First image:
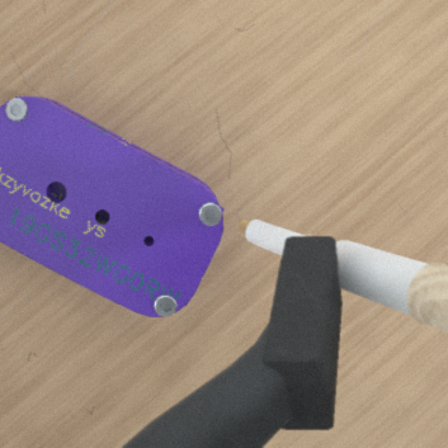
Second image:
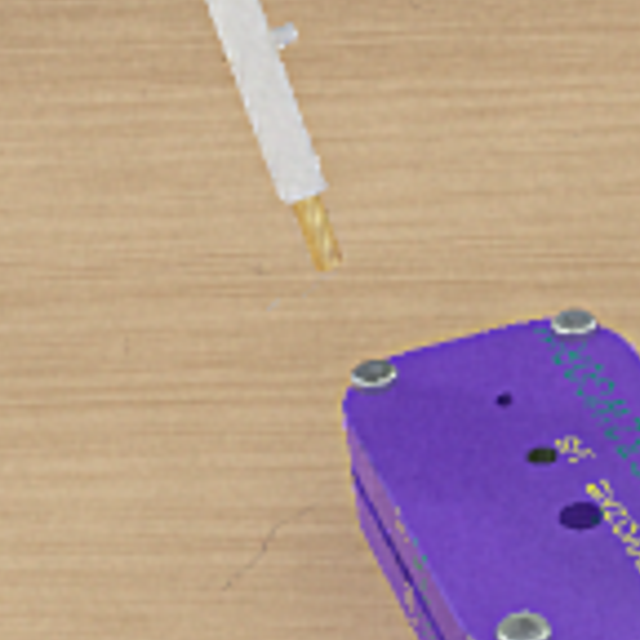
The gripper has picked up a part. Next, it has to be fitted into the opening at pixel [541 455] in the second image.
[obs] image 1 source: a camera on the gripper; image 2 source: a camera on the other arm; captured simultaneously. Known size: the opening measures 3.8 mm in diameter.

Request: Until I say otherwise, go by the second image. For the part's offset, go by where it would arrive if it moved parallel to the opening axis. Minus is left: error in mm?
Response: -22.4 mm
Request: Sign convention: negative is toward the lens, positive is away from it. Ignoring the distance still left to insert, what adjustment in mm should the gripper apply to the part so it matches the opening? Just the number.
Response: -26.2
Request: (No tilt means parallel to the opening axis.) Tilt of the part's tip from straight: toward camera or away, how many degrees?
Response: Toward, 16.6°
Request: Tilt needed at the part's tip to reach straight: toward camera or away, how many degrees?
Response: Away, 16.6°
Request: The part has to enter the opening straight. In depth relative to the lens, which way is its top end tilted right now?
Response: Away from the lens
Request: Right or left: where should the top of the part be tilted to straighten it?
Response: right
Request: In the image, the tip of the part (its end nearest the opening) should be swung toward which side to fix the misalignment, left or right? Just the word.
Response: left
